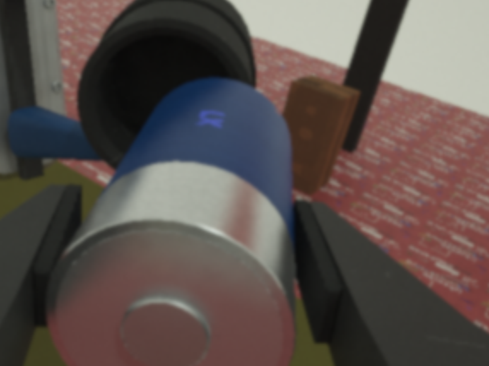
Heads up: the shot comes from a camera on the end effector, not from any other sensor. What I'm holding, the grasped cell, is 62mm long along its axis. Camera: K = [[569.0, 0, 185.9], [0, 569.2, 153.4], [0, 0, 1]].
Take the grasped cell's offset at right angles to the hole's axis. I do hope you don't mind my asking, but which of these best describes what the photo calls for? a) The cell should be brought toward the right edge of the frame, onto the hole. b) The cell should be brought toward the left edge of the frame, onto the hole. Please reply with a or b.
b
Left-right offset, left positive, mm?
-13.4 mm
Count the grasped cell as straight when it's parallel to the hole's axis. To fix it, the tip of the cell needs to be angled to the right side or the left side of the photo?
It needs to be angled to the left side.
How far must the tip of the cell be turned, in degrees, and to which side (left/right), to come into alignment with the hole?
5 degrees, left
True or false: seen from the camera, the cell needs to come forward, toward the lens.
True
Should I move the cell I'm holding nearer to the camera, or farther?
I should move it nearer.
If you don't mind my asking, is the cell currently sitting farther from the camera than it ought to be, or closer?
farther
